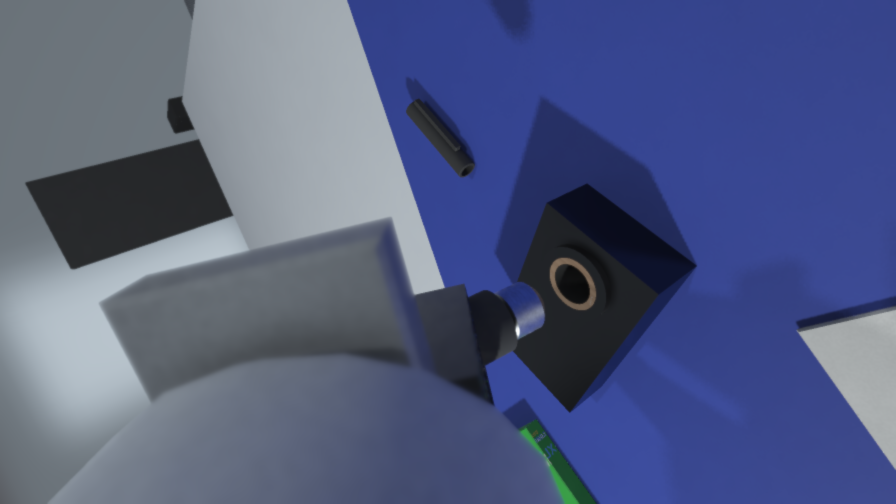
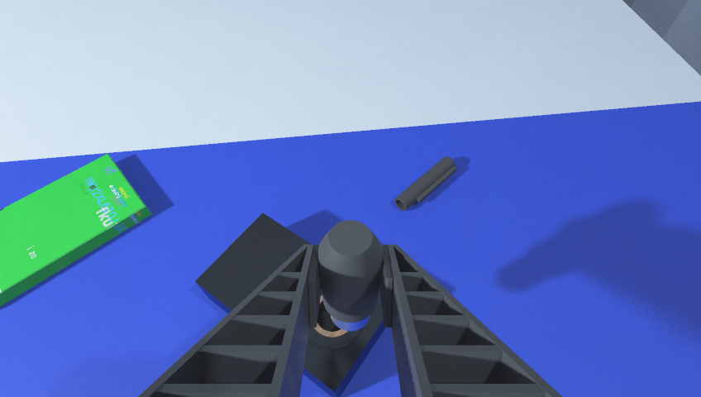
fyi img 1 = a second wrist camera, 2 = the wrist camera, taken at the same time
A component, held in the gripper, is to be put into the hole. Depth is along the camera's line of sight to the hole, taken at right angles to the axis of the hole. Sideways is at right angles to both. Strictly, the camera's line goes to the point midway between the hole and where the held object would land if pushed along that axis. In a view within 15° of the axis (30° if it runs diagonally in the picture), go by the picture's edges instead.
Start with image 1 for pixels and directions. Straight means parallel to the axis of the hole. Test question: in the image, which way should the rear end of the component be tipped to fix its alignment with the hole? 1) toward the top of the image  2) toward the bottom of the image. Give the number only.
2

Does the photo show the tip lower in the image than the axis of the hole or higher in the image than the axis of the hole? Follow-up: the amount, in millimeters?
1.7 mm higher

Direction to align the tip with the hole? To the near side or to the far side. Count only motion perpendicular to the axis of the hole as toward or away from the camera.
Far side

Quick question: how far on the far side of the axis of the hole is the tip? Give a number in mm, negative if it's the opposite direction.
-12.8

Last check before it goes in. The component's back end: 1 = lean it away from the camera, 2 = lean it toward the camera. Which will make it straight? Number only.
2

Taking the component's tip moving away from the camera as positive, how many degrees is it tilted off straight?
-5°

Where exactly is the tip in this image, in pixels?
(533, 302)

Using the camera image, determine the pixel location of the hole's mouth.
(571, 284)

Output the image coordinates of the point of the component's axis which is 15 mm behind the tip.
(493, 322)

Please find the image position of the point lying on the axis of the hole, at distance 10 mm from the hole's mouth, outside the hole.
(553, 296)

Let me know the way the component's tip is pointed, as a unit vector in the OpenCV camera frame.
[0.85, -0.35, 0.40]

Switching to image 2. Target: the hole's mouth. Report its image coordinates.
(332, 314)

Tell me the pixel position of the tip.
(350, 314)

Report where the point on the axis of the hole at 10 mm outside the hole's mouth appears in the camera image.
(331, 306)

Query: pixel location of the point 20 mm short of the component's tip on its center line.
(350, 288)

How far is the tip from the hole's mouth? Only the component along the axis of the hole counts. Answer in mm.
27.6 mm

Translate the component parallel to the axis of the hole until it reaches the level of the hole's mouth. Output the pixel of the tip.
(351, 335)

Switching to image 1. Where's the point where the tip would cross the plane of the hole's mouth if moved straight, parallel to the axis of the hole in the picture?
(590, 266)
